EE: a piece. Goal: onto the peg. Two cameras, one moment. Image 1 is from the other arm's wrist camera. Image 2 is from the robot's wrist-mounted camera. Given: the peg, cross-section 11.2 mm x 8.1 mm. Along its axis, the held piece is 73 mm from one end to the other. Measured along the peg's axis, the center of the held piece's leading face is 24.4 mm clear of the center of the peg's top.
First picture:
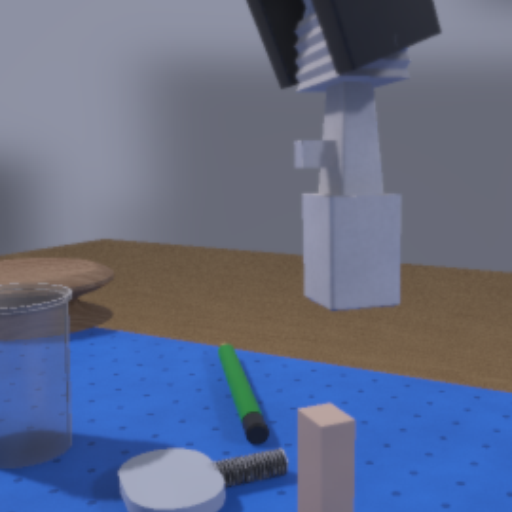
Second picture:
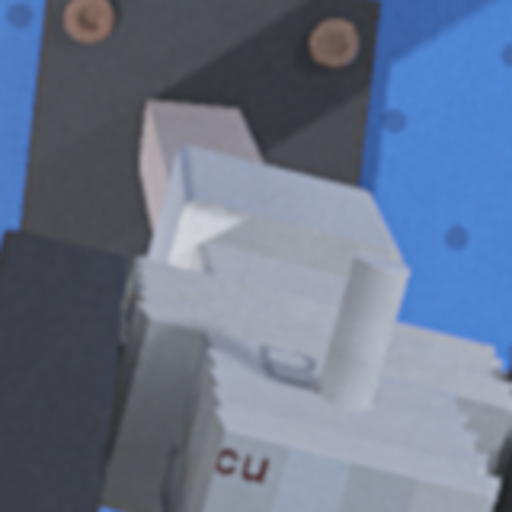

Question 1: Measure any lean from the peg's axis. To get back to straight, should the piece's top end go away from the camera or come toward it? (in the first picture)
Toward
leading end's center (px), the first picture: (350, 300)
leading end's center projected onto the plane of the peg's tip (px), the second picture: (232, 187)
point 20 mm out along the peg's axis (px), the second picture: (241, 296)
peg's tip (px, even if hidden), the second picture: (223, 243)
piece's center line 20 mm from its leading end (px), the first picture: (349, 202)
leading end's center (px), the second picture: (255, 248)
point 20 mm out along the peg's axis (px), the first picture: (326, 324)
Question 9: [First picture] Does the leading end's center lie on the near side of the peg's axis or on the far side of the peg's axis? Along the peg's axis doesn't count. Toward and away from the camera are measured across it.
far side
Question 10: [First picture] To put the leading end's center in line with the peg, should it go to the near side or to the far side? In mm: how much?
near side, 3 mm
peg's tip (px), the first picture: (325, 414)
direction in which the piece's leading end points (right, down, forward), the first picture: [0.01, 0.97, 0.24]
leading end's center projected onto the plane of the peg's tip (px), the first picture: (348, 410)
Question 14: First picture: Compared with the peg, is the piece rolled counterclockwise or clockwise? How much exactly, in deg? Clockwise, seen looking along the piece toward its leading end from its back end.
clockwise, 9°
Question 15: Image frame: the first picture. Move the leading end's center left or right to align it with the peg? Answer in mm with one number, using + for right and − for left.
-5
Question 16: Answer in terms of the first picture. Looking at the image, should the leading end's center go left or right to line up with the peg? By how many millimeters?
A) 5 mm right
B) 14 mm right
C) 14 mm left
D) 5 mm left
D
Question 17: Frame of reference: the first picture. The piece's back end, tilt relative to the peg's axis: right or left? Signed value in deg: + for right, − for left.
-1
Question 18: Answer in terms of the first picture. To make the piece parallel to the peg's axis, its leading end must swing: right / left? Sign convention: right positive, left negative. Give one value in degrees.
-1
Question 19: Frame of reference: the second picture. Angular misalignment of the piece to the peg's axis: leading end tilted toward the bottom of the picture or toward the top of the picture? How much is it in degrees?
0°
